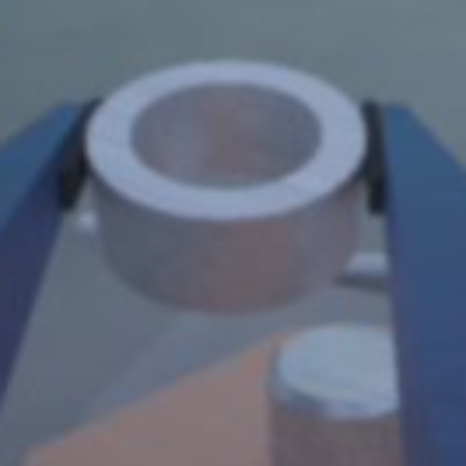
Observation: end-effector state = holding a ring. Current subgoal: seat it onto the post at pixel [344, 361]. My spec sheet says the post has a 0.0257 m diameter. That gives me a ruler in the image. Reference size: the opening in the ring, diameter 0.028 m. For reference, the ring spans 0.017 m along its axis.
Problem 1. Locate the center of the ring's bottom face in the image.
[228, 226]

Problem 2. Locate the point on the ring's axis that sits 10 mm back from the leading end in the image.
[227, 173]

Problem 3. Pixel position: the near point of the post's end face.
[348, 401]

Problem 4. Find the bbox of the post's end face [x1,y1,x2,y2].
[278, 324, 410, 401]

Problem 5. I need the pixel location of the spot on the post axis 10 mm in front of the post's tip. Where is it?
[345, 311]

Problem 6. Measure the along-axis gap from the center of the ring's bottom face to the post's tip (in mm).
26.6

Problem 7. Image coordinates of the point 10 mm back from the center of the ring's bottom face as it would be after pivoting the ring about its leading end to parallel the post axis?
[226, 168]

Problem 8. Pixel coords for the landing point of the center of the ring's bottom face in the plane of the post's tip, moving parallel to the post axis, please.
[234, 365]

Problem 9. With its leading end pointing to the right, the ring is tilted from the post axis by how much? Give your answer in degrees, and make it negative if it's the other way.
-1.2

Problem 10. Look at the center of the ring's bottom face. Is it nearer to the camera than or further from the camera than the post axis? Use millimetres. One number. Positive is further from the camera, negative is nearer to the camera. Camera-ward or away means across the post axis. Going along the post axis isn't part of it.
-0.8

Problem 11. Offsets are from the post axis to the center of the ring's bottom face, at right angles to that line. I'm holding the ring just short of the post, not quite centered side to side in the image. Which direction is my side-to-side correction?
Rightward.

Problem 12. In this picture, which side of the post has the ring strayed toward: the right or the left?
It has strayed toward the left.

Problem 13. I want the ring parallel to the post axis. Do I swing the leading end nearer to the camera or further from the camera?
Nearer

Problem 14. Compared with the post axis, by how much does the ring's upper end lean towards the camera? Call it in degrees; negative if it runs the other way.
9.3
